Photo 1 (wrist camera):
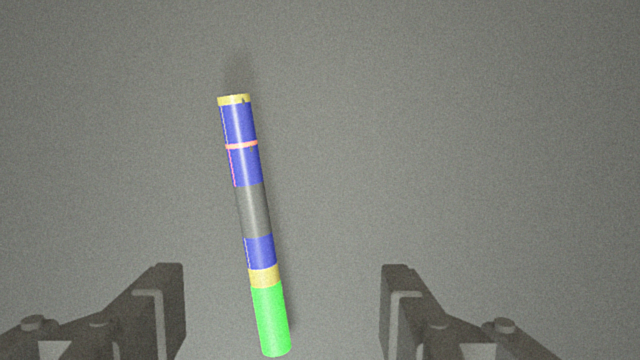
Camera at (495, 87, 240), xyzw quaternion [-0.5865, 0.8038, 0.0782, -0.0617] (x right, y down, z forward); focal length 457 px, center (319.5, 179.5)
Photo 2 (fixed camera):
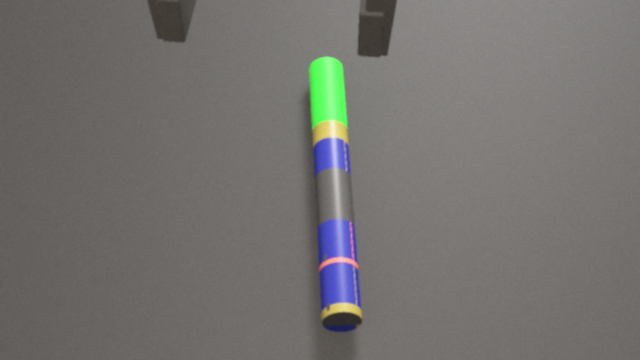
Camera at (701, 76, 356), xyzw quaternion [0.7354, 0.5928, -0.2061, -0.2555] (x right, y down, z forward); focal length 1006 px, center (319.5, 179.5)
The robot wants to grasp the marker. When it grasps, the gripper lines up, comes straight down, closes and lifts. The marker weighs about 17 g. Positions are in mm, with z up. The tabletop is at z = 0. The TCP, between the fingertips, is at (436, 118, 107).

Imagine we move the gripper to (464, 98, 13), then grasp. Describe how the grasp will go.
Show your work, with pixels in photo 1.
Open fingertips: (253, 153) and (375, 154)
Their height above the table: 13 mm
Way in: a finger hits the marker at (244, 179).
Answer: A finger hits the marker on the way in.
